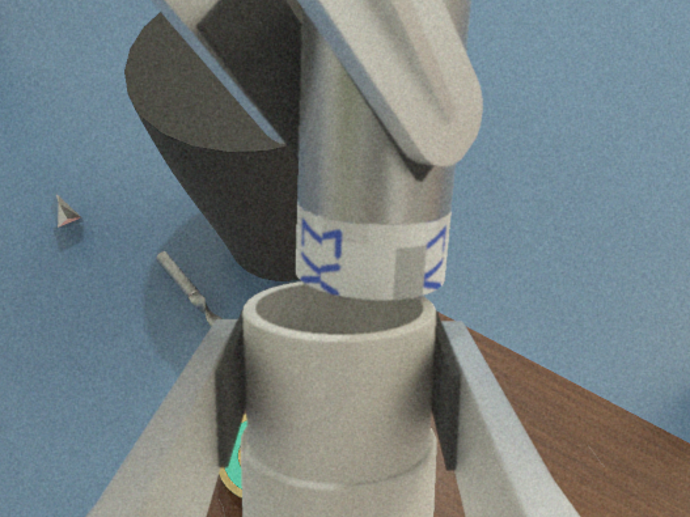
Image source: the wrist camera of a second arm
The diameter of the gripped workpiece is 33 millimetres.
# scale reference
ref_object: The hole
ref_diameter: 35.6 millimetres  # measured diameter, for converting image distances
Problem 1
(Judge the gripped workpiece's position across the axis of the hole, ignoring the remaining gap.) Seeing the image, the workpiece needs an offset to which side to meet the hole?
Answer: The left
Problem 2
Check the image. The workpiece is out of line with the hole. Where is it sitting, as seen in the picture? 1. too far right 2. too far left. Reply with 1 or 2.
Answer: 1
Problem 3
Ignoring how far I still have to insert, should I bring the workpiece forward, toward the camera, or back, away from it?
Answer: I should bring it forward.
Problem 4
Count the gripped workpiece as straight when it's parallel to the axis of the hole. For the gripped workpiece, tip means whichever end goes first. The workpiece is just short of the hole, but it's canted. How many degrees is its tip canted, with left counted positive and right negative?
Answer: +2.3°
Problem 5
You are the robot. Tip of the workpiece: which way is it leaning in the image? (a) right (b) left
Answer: b
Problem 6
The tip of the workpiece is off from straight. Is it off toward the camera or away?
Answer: away
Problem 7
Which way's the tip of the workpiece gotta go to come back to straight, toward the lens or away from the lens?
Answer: Toward
